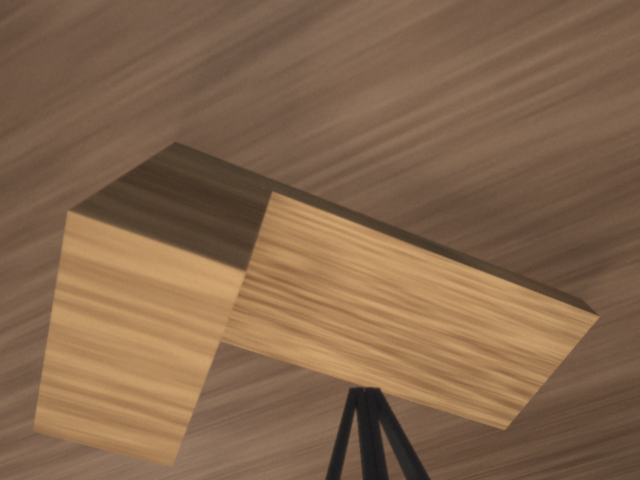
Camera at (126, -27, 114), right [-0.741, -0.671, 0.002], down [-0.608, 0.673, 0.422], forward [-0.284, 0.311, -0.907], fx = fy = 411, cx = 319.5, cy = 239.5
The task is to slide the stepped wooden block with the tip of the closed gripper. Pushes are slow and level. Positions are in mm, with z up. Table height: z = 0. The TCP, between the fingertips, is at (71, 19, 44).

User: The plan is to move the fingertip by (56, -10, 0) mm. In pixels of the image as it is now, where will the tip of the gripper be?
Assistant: (180, 207)

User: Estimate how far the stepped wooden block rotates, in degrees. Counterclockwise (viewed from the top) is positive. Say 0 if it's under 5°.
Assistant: 14
